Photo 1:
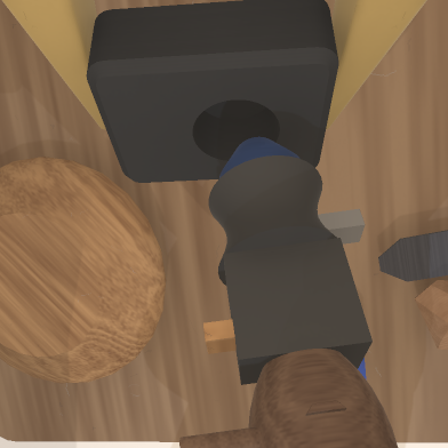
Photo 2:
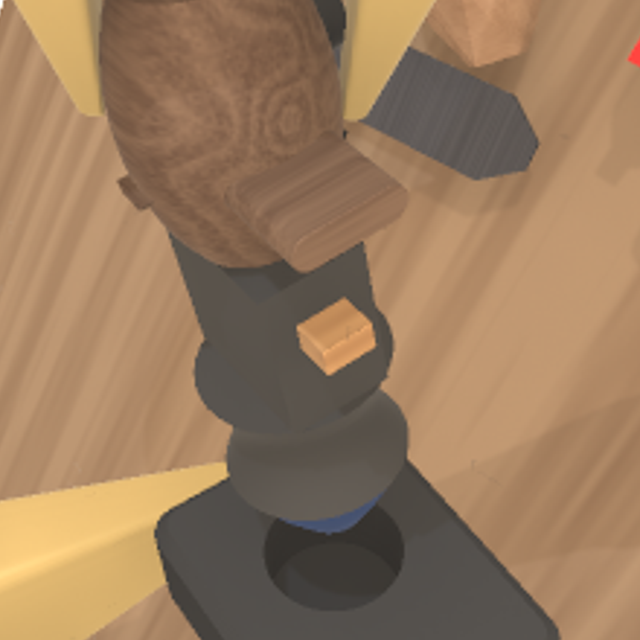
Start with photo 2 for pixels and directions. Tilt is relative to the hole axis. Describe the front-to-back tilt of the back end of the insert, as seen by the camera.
Leaning away from the camera
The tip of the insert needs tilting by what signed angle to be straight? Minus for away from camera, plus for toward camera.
-3°
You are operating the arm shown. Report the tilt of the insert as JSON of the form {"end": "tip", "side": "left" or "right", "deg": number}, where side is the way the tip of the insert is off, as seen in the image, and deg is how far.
{"end": "tip", "side": "right", "deg": 8}
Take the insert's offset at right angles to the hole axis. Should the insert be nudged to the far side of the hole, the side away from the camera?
No
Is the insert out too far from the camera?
Yes
